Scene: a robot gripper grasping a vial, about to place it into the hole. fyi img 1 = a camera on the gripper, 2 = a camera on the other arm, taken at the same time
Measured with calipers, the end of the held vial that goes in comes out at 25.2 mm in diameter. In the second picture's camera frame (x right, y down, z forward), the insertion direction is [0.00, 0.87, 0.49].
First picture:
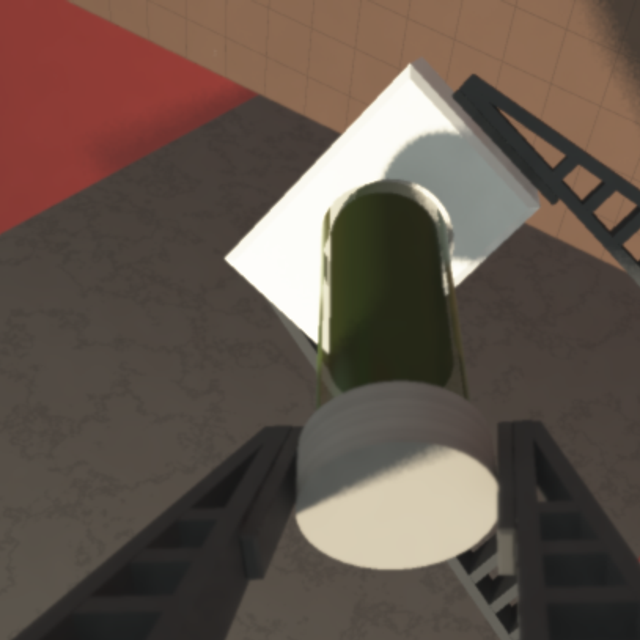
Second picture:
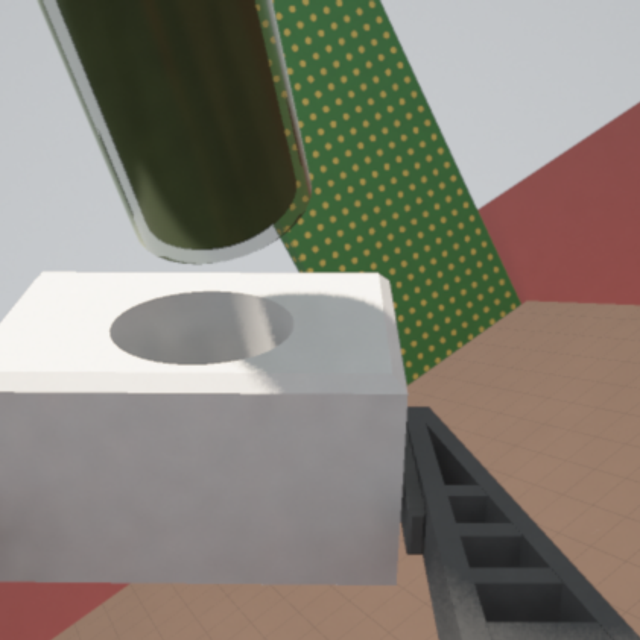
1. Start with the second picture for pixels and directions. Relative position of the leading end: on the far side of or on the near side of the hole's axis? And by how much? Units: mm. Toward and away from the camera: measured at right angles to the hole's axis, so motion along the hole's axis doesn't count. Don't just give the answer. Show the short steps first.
The second picture: leading end at [223, 208], hole at [202, 324]
The first picture: leading end at [384, 233], hole at [393, 240]
Let g be the gap along the axis, d the offset away from the second picture's camera, and s the offset to the right in the second picture
s ≈ 3.9 mm
In the second picture it looks 15.8 mm out along the axis: 0.92 g + 0.4 d - 0.01 s = 15.8
In the first picture it looks -2.2 mm across the axis (right is positive): -0.98 d + 0.21 s = -2.2
Solving: g = 15.9 mm, d = 3.1 mm
=> 3.1 mm to the far side
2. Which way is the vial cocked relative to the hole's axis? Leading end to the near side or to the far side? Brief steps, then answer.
If it were straight, the vial would be seen about 74° from end-on
It's seen about 55° from end-on
Its back end leans 74 - 55 = 19° to the near side, so its leading end points to the far side
=> Far side
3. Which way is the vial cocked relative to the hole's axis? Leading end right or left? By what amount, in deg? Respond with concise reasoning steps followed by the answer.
Leading end at [223, 208]
20 mm back along its center line: [181, 76]
If it were straight, that would be at [215, 54]
The difference has a component of 34.9 px left
At about 8.1 px/mm, that's 34.9 / 8.1 = 4.3 mm
Its back end leans asin(4.3 / 20) = 12° that way, so its leading end points right
=> 12° right
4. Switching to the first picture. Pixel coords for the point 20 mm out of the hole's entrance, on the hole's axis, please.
[383, 263]
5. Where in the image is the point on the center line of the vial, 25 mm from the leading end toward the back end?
[388, 312]
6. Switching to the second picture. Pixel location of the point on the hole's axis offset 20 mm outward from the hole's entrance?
[193, 186]
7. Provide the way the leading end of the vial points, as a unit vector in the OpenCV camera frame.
[0.18, 0.63, 0.76]
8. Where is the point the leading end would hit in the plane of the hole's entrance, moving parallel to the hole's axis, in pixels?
[229, 314]
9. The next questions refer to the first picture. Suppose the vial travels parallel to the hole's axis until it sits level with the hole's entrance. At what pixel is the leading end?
[392, 217]
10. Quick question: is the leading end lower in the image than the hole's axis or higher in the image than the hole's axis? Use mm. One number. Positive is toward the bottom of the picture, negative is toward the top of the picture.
-5.0
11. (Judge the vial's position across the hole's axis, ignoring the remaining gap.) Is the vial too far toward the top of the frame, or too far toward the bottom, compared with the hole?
Too far toward the top
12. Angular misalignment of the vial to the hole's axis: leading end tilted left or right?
Left
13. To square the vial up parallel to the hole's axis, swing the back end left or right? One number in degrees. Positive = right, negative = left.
-7
